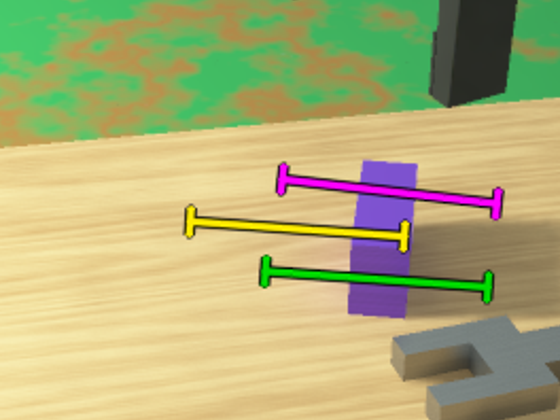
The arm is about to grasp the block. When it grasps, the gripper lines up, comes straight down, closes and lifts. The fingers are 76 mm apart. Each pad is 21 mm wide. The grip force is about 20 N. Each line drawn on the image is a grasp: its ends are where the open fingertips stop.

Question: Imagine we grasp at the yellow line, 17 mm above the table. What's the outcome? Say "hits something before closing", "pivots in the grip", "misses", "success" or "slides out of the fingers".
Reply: hits something before closing
